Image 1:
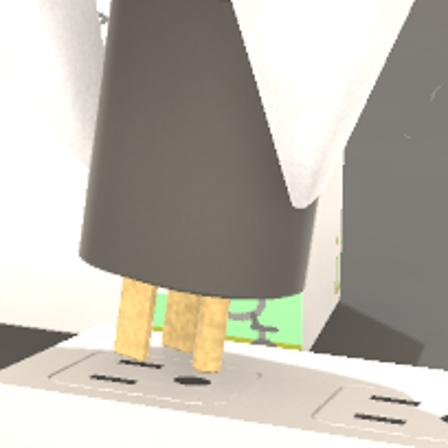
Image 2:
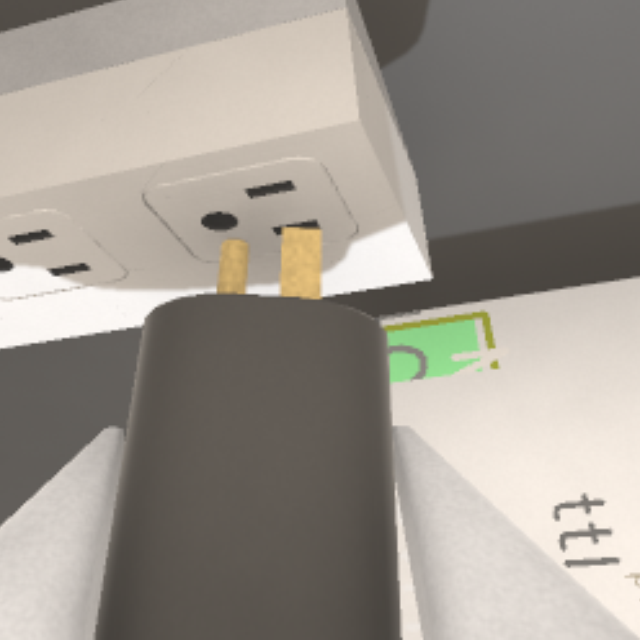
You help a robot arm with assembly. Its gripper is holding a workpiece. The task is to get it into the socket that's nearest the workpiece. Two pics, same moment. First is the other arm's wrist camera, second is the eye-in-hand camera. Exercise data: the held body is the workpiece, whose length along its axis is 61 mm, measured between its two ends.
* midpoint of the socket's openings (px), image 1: (157, 376)
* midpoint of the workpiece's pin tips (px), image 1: (178, 361)
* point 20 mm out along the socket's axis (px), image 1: (165, 253)
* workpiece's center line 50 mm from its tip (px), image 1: (219, 62)
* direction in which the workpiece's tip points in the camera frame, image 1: [-0.13, 0.98, 0.14]
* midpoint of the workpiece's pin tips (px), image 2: (270, 245)
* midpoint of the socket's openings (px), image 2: (253, 215)
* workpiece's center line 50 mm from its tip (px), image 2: (249, 614)
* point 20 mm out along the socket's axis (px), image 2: (253, 340)
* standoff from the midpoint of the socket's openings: 0.7 mm
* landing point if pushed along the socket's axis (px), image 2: (270, 241)
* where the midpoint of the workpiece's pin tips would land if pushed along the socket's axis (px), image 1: (177, 365)

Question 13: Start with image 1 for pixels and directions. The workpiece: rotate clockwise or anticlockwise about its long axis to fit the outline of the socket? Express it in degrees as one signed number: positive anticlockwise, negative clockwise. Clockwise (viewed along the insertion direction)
20

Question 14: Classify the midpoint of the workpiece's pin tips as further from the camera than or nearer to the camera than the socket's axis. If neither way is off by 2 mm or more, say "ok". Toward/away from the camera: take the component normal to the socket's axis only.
further

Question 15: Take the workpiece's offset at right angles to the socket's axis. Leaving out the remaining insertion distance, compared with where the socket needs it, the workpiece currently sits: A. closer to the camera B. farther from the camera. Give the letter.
B

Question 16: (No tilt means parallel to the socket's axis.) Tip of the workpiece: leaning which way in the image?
Left
